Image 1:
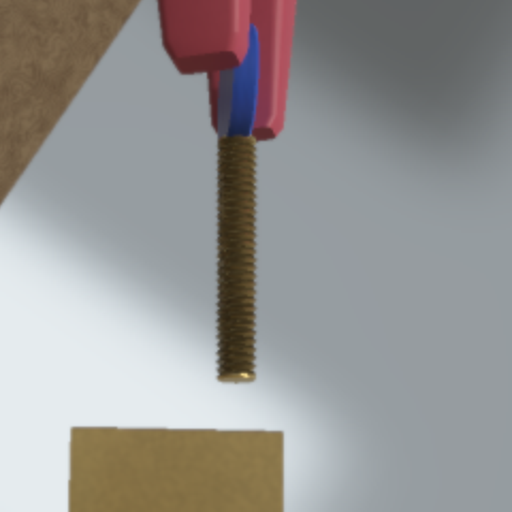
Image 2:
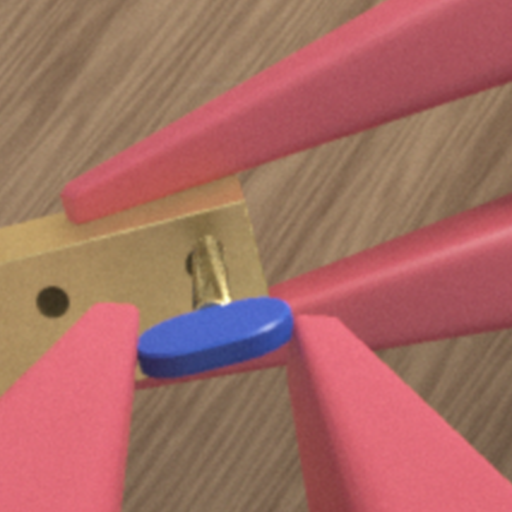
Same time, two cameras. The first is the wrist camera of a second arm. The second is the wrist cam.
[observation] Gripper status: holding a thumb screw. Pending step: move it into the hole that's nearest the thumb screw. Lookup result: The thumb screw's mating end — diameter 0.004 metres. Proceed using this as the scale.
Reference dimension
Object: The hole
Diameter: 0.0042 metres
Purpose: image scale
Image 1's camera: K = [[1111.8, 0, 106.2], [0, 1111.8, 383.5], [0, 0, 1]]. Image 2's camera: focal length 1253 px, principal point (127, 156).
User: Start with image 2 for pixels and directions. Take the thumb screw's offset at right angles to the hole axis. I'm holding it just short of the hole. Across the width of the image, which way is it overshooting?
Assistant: To the right.
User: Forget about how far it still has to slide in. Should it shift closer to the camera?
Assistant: No
